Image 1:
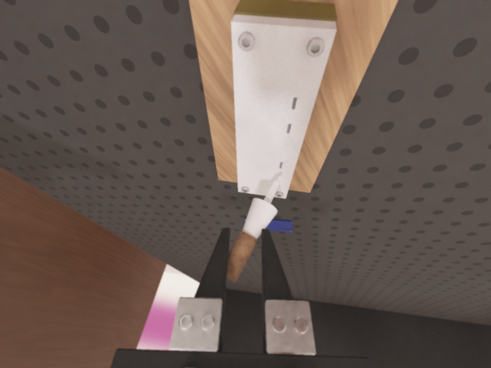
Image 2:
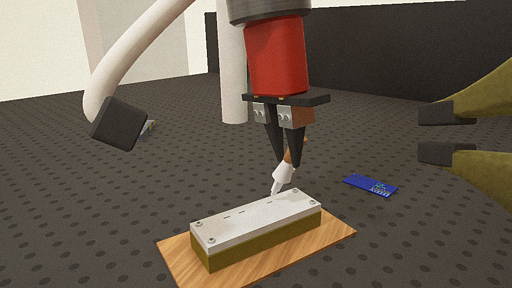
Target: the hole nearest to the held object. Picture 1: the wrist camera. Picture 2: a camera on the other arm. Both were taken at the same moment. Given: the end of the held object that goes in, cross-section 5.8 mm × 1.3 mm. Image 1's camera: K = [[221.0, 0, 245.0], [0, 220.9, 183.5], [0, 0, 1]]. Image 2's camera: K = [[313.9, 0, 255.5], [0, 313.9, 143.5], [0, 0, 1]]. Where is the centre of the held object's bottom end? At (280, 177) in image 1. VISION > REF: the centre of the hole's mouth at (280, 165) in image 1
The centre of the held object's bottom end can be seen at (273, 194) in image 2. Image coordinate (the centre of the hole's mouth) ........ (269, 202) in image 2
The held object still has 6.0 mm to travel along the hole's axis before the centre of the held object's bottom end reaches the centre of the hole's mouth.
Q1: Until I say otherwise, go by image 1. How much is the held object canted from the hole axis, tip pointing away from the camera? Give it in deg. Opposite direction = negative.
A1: -9
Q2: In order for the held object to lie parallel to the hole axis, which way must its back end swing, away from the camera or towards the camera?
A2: towards
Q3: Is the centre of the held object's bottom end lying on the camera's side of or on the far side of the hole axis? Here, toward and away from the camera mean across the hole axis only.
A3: far side
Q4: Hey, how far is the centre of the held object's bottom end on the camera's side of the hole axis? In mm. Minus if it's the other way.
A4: -4.1
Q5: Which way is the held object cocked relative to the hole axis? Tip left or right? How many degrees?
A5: right, 20 degrees
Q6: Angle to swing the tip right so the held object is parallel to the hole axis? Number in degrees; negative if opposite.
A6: -20
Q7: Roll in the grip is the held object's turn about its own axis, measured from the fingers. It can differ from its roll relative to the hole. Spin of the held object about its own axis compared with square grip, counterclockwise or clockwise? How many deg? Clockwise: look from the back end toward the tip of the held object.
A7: Hard to tell from this view: somewhere between 22 degrees clockwise and 15 degrees counterclockwise. A closer look or another angle would help.
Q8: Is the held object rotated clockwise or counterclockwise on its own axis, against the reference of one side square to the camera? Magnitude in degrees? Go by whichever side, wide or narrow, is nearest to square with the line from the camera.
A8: Unclear from this view: probably between 19 degrees clockwise and 18 degrees counterclockwise. I'd look again from closer, or from another side.
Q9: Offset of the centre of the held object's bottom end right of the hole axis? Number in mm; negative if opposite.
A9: 0.3
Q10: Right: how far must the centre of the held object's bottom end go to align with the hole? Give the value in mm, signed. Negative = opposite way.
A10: -0.3
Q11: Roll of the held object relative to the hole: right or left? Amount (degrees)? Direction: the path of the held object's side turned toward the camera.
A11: Hard to tell from this view: probably between 28 degrees left and 9 degrees right. I'd look again from closer, or from another side.
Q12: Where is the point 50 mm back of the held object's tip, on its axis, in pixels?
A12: (239, 253)
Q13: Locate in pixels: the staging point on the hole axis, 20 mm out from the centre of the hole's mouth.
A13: (278, 193)
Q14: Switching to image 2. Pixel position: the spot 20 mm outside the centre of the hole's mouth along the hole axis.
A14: (269, 182)
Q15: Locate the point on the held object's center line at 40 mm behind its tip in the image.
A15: (289, 159)
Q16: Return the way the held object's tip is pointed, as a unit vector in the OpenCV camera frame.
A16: [-0.32, 0.80, 0.50]
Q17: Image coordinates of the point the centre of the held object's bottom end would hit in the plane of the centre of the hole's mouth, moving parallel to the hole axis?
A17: (273, 200)
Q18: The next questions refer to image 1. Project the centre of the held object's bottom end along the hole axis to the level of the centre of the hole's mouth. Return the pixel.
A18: (281, 169)
